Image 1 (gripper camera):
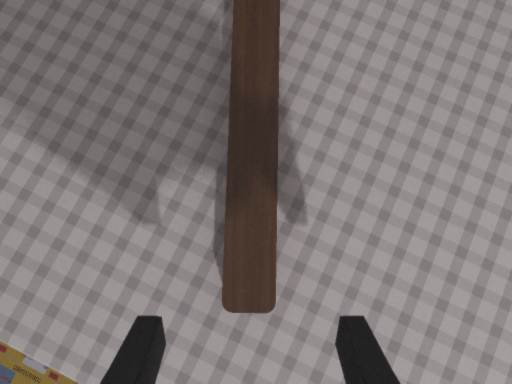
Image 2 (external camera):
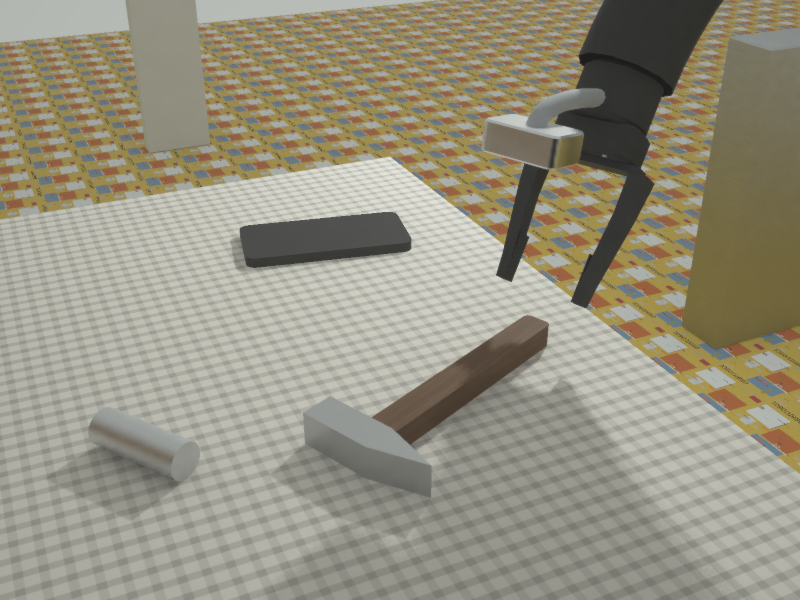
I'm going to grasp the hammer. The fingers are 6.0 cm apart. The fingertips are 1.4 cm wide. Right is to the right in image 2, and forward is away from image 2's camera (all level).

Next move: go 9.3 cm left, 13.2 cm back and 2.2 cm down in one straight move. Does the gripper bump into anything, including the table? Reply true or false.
false
